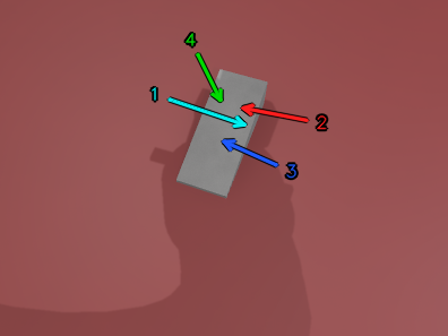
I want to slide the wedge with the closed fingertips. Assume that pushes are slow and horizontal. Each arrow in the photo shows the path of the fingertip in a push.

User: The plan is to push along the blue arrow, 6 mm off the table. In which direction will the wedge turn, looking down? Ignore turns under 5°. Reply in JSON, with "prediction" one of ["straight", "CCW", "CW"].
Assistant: {"prediction": "CW"}
